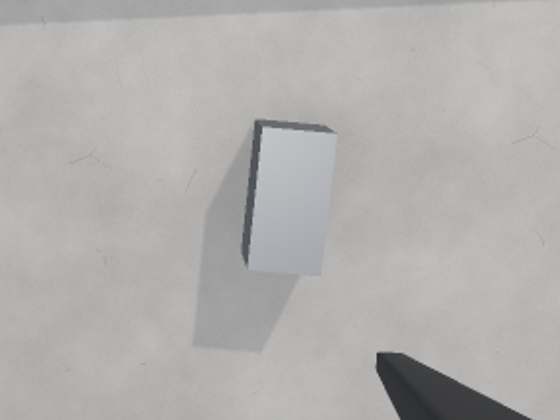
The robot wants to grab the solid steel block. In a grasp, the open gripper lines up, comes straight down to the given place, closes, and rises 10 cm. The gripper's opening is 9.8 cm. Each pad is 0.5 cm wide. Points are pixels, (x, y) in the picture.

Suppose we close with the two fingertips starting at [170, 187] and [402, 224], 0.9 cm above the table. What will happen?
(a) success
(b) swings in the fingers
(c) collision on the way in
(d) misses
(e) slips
a
